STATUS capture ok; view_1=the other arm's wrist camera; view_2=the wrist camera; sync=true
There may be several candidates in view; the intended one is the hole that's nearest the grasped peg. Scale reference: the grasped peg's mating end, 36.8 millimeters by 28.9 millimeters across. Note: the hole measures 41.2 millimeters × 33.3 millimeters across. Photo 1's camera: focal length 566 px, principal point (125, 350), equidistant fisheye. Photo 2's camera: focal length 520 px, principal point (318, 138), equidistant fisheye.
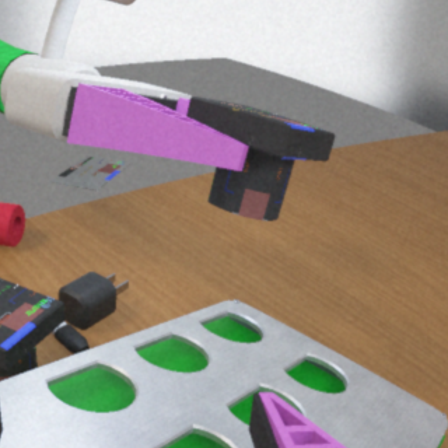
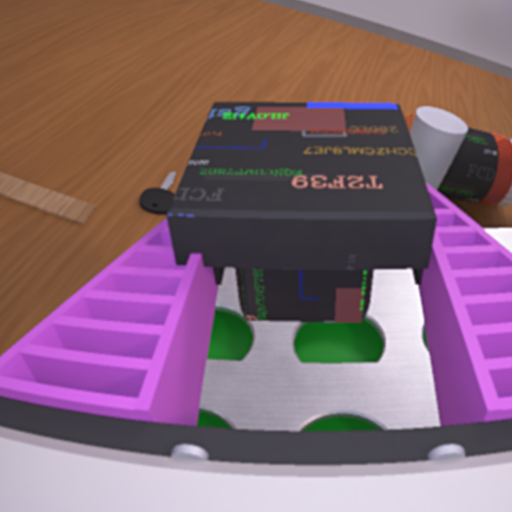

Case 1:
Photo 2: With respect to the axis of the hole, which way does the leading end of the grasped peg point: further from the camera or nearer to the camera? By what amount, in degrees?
0.0°
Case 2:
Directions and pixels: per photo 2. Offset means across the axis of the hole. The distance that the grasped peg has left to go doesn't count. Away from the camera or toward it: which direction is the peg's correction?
Toward the camera.
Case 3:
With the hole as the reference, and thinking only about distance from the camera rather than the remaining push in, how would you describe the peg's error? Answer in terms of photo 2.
Further from the camera than the target
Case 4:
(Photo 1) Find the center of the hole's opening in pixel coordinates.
(172, 350)
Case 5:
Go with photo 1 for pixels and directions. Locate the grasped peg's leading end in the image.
(241, 207)
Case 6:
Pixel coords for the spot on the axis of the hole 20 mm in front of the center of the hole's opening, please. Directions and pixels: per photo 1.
(181, 316)
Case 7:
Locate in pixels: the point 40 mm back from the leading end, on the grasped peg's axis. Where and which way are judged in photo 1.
(263, 127)
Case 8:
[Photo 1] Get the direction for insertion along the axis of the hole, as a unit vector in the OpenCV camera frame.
[-0.19, 0.85, 0.49]
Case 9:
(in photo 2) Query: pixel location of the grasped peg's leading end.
(304, 294)
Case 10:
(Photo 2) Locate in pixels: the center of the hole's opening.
(343, 455)
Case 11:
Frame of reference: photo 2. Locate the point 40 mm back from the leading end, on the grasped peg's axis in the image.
(304, 172)
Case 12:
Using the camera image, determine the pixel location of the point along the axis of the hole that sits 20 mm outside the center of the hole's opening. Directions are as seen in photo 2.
(345, 430)
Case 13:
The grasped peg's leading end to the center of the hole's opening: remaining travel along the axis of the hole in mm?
81 mm
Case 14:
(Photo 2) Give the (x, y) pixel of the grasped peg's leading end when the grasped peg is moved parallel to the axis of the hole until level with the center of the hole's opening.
(306, 436)
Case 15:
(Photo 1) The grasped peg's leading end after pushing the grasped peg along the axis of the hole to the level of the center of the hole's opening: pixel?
(200, 350)
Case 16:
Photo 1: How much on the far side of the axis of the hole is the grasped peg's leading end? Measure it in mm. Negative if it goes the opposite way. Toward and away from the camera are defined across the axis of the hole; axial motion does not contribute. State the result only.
8
